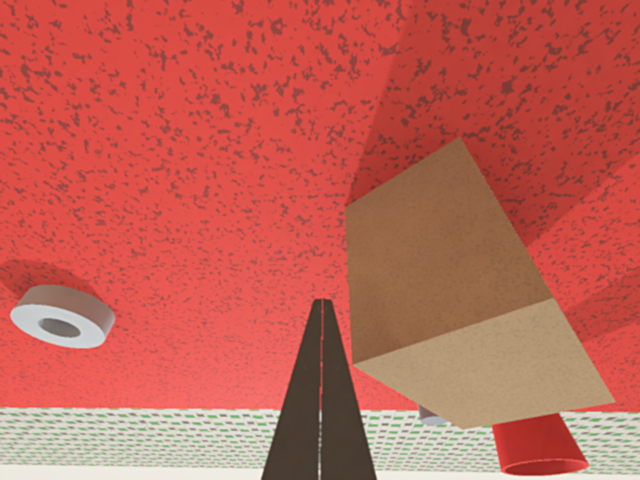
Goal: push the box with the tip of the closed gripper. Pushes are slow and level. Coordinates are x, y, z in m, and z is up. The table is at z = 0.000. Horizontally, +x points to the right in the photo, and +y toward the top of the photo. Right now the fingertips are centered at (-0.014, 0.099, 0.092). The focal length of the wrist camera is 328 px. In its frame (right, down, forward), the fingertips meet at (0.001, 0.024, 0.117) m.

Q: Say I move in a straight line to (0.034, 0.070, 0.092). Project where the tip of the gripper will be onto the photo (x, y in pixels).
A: (439, 348)

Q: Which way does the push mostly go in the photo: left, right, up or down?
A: right

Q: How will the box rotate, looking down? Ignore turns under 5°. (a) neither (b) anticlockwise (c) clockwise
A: a
